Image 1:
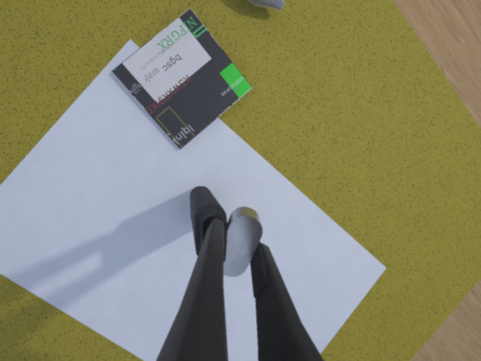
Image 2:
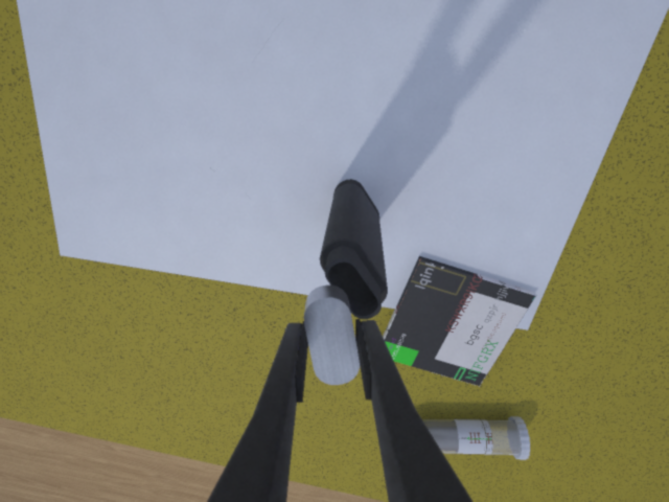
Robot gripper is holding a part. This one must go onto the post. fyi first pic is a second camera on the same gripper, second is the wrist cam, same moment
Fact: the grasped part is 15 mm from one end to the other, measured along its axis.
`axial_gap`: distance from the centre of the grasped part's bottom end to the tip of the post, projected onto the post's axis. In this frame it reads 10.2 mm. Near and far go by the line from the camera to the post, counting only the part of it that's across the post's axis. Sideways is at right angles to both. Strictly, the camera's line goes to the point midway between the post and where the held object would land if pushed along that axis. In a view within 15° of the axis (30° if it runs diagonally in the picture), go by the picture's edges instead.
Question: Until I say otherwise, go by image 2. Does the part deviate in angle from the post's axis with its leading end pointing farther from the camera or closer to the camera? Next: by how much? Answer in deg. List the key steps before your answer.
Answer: If it were straight, the part would be seen about 36° from end-on
It's seen about 24° from end-on
Its rear end leans 36 - 24 = 12° closer to the camera, so its leading end points farther from the camera
Answer: 12° farther

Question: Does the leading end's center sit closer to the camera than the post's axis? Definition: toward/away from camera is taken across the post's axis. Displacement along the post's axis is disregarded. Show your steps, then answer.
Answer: Image 2: leading end at [331, 325], post at [353, 289]
Image 1: leading end at [238, 235], post at [213, 239]
Let g be the gap along the axis, d the offset away from image 2's camera, and s the offset to the right in image 2
s ≈ -7.7 mm
In image 2 it looks 14.7 mm out along the axis: 0.51 g + 0.86 d + 0.04 s = 14.7
In image 1 it looks 2.8 mm out along the axis: 0.31 g - 0.55 d - 0.77 s = 2.8
Solving: g = 10.2 mm, d = 11.4 mm
Answer: no

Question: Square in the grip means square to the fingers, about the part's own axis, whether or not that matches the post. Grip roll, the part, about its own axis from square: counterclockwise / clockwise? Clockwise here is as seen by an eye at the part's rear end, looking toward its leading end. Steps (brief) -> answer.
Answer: Across its leading end, its midline runs from [310, 329] to [352, 322]
Square in the fingers, that would run from [310, 326] to [352, 325]
So it's rolled about 8° counterclockwise
Answer: counterclockwise

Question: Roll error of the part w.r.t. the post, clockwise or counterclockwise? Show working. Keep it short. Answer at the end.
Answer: Across its leading end, its midline runs from [310, 329] to [352, 322]
Matched to the post, that would run from [313, 336] to [349, 314]
So it's rolled about 23° clockwise
Answer: clockwise

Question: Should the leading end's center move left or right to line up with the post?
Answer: right

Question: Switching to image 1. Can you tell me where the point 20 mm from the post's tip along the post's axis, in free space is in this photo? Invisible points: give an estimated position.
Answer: [217, 250]

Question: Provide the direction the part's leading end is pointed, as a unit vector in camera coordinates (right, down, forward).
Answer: [-0.02, -0.22, 0.97]

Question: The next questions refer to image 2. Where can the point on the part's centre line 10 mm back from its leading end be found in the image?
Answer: [331, 336]

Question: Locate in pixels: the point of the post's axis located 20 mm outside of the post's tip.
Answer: [352, 317]

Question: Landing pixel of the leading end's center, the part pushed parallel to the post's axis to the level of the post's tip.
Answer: [333, 311]

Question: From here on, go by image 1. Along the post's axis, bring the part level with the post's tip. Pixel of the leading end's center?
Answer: [234, 230]

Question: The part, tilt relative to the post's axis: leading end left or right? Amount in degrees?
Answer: 13° right

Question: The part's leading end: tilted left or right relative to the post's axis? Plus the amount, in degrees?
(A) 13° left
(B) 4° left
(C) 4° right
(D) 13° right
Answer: D
